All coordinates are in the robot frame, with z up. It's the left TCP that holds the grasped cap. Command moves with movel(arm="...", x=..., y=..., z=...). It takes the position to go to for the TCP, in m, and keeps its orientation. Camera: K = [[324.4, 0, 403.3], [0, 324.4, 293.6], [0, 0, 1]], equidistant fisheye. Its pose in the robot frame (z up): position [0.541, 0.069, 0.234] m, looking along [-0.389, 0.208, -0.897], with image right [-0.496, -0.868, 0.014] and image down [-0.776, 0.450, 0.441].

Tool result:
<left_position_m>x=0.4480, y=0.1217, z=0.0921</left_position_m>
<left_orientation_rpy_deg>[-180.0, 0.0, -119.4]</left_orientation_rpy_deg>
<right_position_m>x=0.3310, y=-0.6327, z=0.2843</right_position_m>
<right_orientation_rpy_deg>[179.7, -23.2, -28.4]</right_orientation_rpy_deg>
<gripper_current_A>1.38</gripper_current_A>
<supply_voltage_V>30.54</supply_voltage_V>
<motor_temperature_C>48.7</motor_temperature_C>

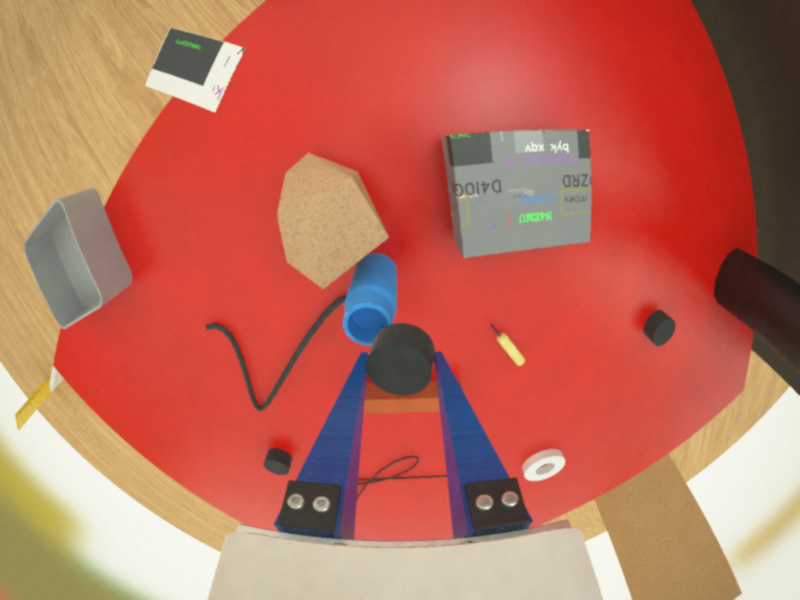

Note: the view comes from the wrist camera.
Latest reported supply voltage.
30.54 V
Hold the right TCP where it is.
movel(arm="right", x=0.3310, y=-0.6327, z=0.2843)
